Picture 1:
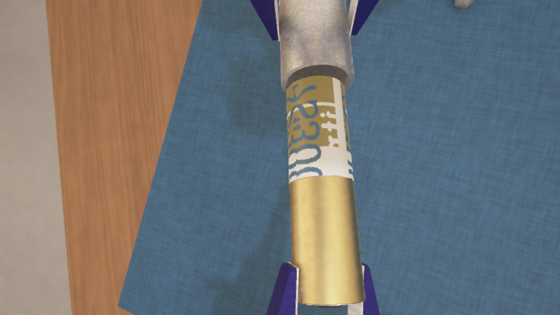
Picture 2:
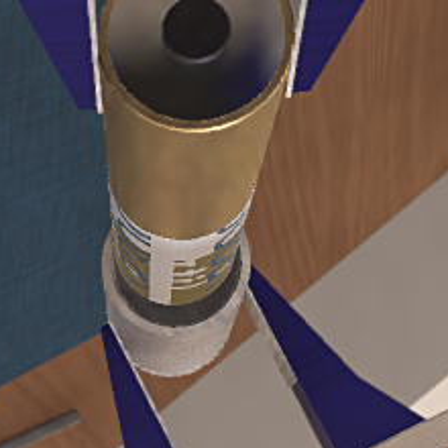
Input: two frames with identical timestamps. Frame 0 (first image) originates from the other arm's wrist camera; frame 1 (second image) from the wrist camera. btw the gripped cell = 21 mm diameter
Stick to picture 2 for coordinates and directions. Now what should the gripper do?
Shift the gripped cell 2 mm toward the viewer. Then push it straight in.
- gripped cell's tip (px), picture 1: [315, 90]
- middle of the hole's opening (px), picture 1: [317, 83]
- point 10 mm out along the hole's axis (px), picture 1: [319, 108]
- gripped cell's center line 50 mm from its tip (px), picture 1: [324, 231]
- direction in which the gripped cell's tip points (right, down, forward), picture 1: [-0.02, -0.95, 0.31]
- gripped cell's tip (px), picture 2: [174, 246]
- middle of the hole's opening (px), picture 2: [175, 262]
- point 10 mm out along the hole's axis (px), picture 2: [177, 244]
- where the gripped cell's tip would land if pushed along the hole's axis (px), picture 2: [174, 248]
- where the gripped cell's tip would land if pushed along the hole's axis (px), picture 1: [314, 87]
